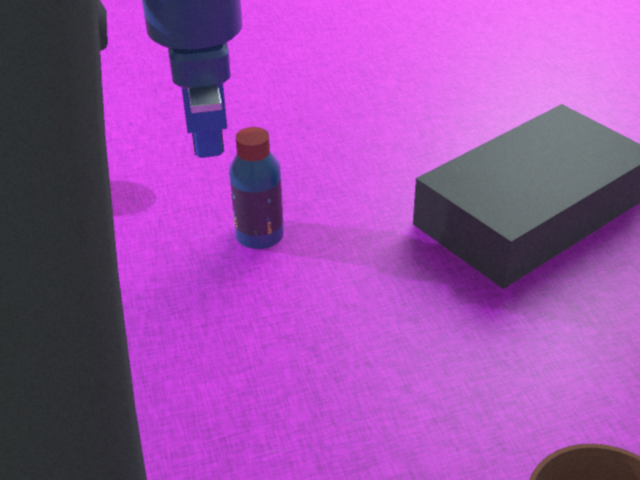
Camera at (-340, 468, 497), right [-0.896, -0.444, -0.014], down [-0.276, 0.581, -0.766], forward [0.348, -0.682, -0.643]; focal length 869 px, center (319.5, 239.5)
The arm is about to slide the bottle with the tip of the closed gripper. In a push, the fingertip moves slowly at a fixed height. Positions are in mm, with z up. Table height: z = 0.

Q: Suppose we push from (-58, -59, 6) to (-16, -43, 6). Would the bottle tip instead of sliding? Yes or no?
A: No
